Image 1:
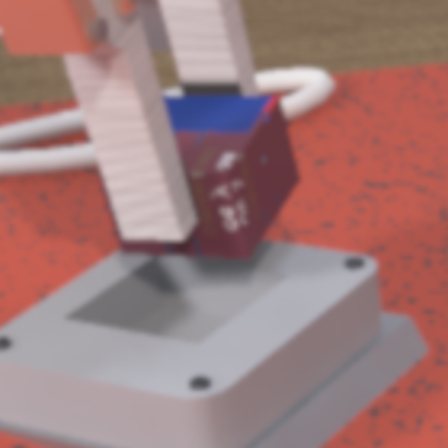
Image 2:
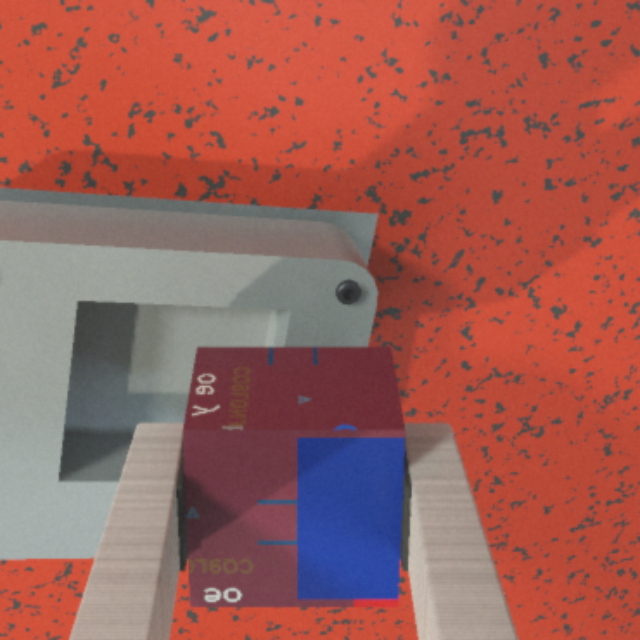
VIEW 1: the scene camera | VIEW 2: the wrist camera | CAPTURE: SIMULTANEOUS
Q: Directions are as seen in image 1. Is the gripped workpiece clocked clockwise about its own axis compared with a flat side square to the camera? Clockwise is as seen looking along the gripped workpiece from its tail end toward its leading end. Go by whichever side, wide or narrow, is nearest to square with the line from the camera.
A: Yes
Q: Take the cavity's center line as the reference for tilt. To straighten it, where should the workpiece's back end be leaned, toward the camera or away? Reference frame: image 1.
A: It should be leaned away from the camera.
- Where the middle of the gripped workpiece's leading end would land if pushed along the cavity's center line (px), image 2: [282, 390]
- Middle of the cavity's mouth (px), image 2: [173, 396]
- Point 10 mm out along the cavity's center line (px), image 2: [178, 435]
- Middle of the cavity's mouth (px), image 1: [177, 296]
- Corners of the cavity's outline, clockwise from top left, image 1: [62, 318], [157, 253], [289, 275], [198, 344]
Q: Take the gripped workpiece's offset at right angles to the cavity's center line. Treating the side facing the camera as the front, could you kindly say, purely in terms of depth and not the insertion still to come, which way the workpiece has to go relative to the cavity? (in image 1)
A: Toward the front
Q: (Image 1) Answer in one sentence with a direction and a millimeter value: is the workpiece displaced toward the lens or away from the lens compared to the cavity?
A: It is displaced 15.4 mm away from the lens.
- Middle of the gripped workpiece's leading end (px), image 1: [212, 216]
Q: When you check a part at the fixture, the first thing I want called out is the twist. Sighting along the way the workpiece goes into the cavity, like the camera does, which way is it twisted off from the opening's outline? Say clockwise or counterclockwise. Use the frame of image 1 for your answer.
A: counterclockwise
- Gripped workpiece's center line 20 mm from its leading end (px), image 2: [294, 516]
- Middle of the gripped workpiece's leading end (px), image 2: [294, 429]
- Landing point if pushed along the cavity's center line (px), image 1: [217, 261]
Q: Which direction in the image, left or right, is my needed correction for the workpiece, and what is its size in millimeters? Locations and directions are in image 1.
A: Left, 9.5 mm
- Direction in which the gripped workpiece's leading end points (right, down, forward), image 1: [0.22, 0.84, 0.50]
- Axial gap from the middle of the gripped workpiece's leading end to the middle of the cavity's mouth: 10.5 mm
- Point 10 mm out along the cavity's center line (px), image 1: [171, 252]
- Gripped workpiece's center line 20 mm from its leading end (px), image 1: [190, 136]
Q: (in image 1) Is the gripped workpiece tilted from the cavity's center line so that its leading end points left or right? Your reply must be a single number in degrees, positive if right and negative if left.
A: 7
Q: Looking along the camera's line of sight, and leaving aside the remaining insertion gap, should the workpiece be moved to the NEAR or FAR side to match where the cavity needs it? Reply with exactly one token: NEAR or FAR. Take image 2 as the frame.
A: NEAR
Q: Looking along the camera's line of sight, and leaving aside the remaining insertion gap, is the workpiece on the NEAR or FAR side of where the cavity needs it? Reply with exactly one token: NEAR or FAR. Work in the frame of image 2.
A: FAR
